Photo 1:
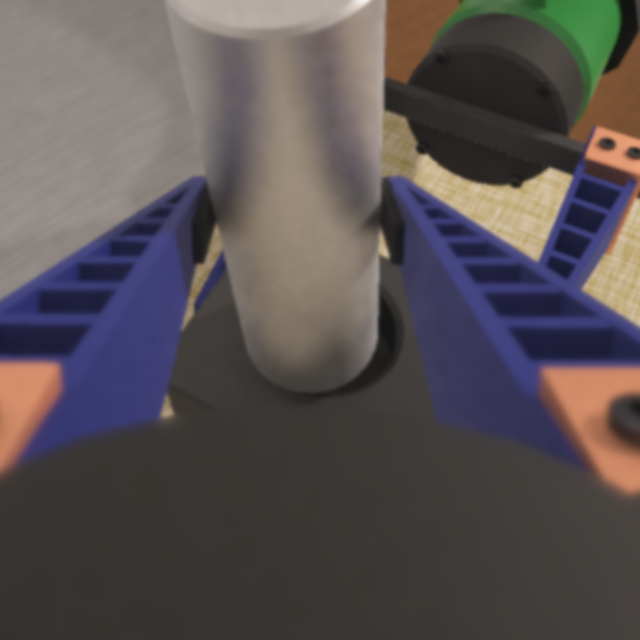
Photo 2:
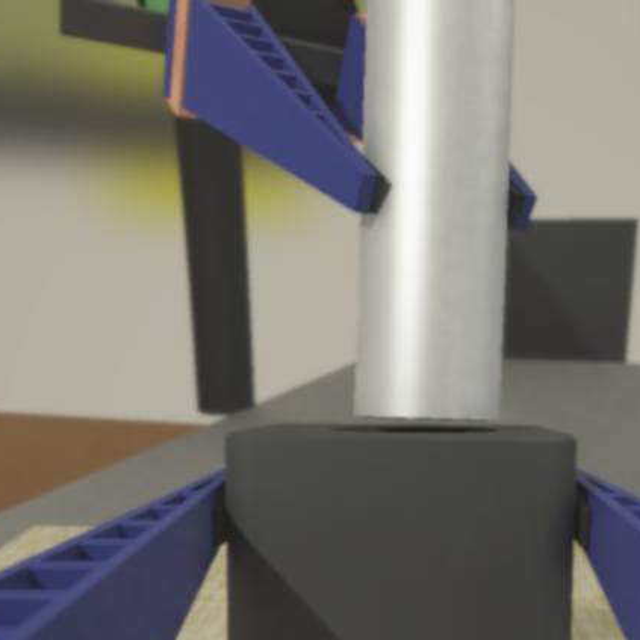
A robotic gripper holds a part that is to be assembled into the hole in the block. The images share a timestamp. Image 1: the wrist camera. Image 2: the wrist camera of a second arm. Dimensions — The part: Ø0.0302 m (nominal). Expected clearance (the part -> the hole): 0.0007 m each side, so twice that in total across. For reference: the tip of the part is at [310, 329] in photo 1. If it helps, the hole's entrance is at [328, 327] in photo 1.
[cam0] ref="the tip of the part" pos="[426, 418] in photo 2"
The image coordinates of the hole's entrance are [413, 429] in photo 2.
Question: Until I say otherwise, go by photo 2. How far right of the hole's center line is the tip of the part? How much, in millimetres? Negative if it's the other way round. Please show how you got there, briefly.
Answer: Tip at [426, 418], hole at [413, 429]
Gap along the axis ≈ 2.1 mm
Pushed straight in, it lands at [426, 428]
Its miss has a component of 12.9 px right
Scale that way ≈ 4.82 px/mm
Offset = 12.9 / 4.82 = 2.7 mm
Final answer: 2.7
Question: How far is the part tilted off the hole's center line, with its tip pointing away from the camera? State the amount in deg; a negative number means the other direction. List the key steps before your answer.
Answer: If it were straight, the part would be seen about 88° from end-on
It's seen about 91° from end-on
Its tail end leans 91 - 88 = 3° farther from the camera, so its tip points closer to the camera
Final answer: -3
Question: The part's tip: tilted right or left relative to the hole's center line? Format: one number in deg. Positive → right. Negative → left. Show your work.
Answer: Tip at [426, 418]
50 mm back along its center line: [434, 177]
If it were straight, that would be at [428, 173]
The difference has a component of 6.2 px right
At about 4.88 px/mm, that's 6.2 / 4.88 = 1.3 mm
Its tail end leans asin(1.3 / 50) = 1° that way, so its tip points left
Final answer: -1
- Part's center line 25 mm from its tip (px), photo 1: [304, 271]
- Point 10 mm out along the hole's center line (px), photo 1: [328, 304]
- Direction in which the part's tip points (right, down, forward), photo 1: [0.09, 0.64, 0.77]
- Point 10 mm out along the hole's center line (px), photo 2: [413, 380]
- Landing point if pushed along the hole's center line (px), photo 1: [310, 334]
